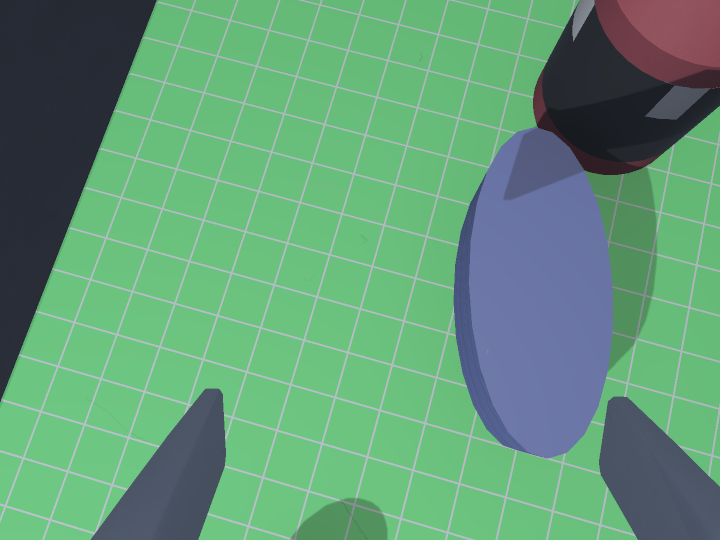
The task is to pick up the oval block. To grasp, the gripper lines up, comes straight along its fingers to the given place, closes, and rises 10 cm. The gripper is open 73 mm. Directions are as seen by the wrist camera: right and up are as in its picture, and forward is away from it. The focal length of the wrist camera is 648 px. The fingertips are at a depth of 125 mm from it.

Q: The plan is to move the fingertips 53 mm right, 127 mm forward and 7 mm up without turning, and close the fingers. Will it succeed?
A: Yes

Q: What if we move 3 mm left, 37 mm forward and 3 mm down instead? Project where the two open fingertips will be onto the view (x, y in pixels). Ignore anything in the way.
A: (241, 401) and (534, 407)

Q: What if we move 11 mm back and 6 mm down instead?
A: (211, 473) and (626, 482)
